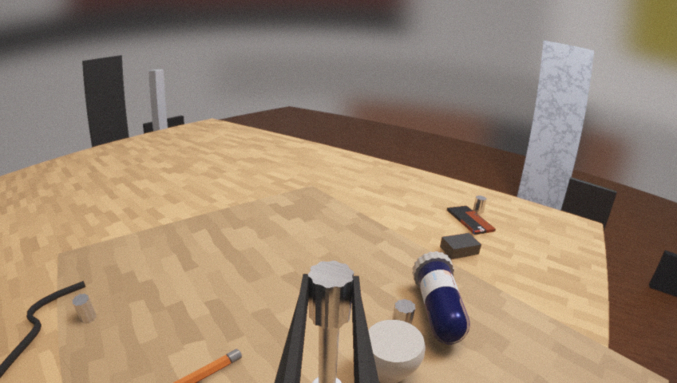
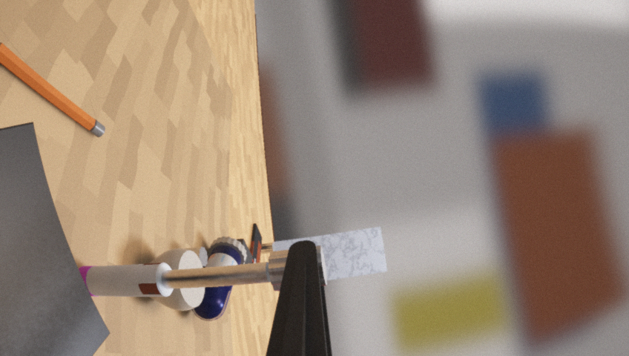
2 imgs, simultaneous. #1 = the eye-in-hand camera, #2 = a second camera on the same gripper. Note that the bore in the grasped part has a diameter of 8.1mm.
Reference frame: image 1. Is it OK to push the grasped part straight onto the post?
Yes. It's lined up and straight, so push it straight on.

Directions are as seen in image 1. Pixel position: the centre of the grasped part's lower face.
(329, 314)

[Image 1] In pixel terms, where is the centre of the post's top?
(329, 318)

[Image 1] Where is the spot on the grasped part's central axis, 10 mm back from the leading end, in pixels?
(330, 293)

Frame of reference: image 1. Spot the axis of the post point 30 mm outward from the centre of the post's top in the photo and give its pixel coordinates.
(331, 250)

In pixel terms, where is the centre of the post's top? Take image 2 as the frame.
(268, 272)

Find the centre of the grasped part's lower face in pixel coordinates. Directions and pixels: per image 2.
(273, 271)

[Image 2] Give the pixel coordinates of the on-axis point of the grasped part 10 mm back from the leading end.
(300, 268)

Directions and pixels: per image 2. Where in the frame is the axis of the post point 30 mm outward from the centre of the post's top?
(348, 262)

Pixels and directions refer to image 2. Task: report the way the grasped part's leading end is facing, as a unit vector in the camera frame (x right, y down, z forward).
[-0.99, 0.15, 0.07]

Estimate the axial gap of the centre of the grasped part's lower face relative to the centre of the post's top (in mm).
2.0

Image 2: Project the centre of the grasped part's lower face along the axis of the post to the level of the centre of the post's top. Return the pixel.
(268, 272)

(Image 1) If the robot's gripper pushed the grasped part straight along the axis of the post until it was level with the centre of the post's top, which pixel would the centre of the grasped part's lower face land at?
(329, 318)
